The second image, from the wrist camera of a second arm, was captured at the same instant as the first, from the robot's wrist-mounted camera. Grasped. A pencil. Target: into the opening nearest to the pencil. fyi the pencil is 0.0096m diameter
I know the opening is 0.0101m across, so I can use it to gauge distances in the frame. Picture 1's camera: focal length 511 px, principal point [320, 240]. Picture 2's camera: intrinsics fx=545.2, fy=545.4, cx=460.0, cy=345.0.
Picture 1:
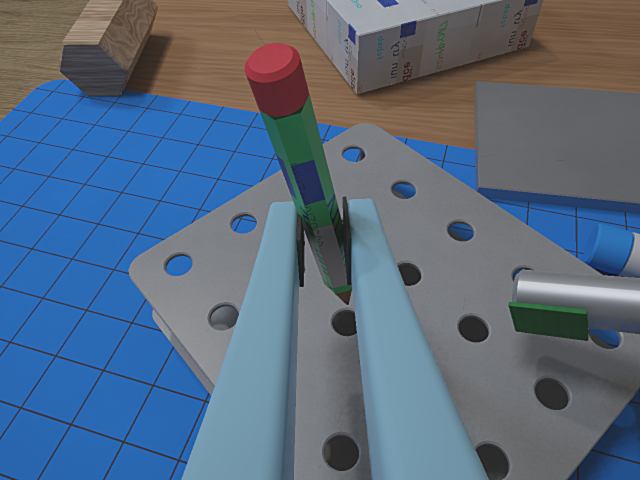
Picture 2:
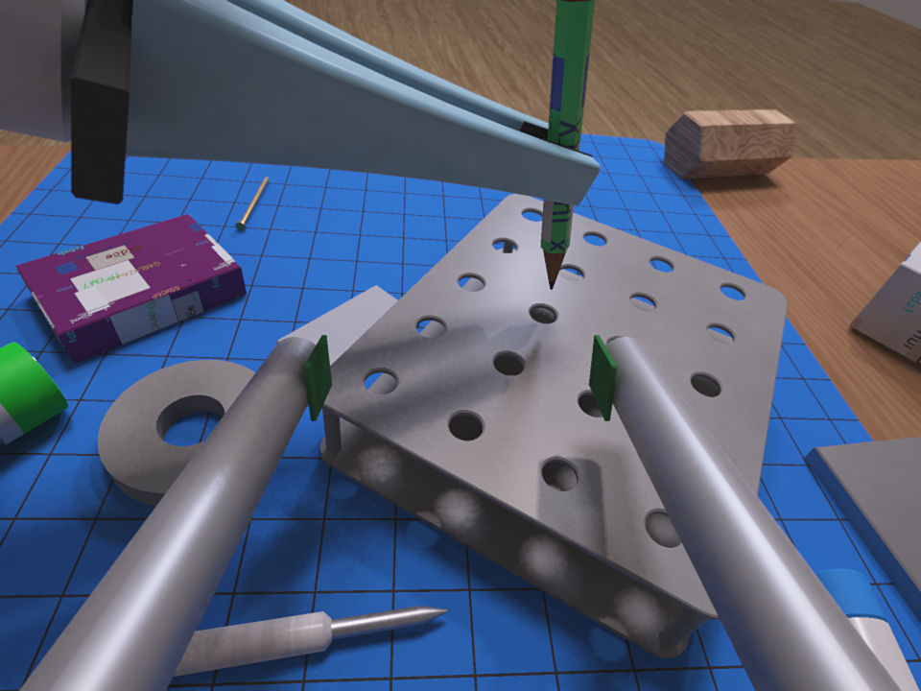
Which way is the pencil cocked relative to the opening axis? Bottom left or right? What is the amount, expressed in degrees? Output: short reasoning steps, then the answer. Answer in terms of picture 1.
Bottom at [347, 303]
50 mm back along its center line: [319, 213]
If it were straight, that would be at [350, 195]
The difference has a component of 30.1 px left
At about 4.16 px/mm, that's 30.1 / 4.16 = 7.2 mm
Its back end leans asin(7.2 / 50) = 8° that way, so its bottom points right
Answer: Right, 8°
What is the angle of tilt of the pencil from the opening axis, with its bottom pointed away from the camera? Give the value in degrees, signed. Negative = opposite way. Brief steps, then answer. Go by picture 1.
Bottom at [347, 303]
50 mm back along its center line: [319, 213]
If it were straight, that would be at [350, 195]
The difference has a component of 16.8 px closer to the camera
At about 3.08 px/mm, that's 16.8 / 3.08 = 5.5 mm
Its back end leans asin(5.5 / 50) = 6° that way, so its bottom points farther from the camera
Answer: 6
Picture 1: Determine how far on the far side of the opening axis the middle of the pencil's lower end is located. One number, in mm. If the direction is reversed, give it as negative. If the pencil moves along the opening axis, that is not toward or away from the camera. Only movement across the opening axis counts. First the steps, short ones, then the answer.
Picture 1: bottom at [347, 303], opening at [347, 322]
Picture 2: bottom at [551, 289], opening at [543, 313]
Let g be the gap along the axis, d the offset away from picture 1's camera, and s the offset to the right in picture 1
s ≈ 0.0 mm
In picture 1 it looks 5.7 mm out along the axis: 0.49 g + 0.87 d = 5.7
In picture 2 it looks 8.8 mm out along the axis: 0.77 g + 0.36 d - 0.53 s = 8.8
Solving: g = 11.4 mm, d = 0.2 mm
Answer: 0.2
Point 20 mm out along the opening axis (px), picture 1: [347, 289]
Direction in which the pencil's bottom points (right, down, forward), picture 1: [0.18, 0.53, 0.83]
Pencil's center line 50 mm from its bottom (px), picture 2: [563, 143]
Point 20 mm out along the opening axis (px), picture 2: [556, 269]
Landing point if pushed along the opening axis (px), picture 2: [544, 313]
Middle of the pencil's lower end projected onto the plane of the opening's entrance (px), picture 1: [347, 321]
